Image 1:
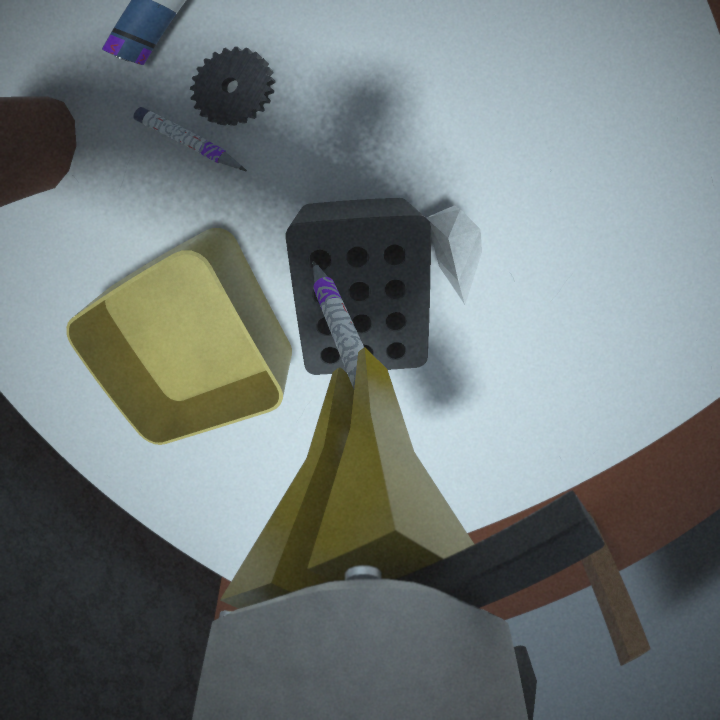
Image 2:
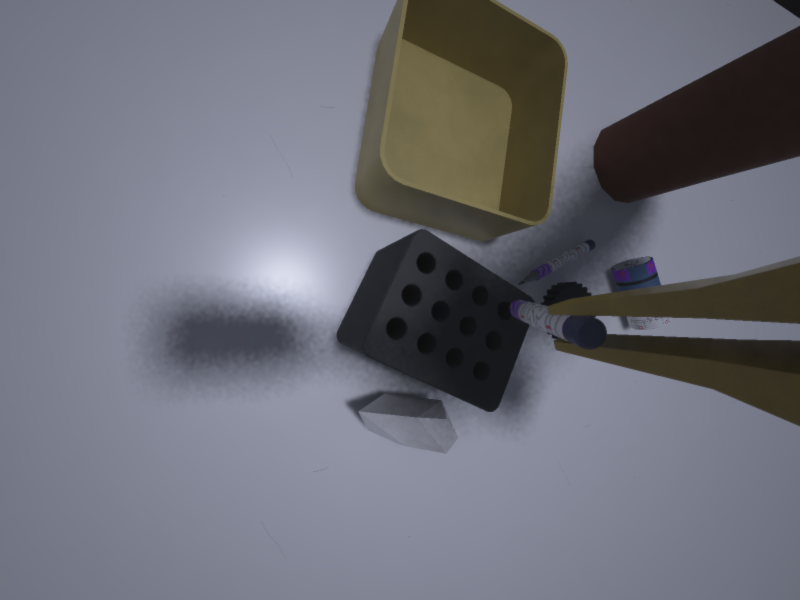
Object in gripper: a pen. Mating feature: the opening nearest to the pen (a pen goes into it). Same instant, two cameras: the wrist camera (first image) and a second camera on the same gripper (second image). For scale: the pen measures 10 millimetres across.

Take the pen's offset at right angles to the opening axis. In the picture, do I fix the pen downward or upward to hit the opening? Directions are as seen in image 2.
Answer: Fix it downward in the picture.
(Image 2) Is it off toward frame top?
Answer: Yes
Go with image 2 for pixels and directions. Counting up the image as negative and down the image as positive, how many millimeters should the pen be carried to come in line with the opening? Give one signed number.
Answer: +3 mm
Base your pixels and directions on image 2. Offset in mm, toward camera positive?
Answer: -1 mm
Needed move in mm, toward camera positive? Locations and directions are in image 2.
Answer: 1 mm
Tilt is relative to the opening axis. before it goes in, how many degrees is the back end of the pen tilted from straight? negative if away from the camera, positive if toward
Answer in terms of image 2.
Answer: +24.8°
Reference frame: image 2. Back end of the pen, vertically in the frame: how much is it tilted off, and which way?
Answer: 5.7°, down
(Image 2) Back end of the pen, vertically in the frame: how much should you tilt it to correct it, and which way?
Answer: 5.7°, up
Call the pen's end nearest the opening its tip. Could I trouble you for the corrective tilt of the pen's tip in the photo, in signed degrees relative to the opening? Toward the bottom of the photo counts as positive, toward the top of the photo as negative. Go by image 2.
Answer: +5.7°
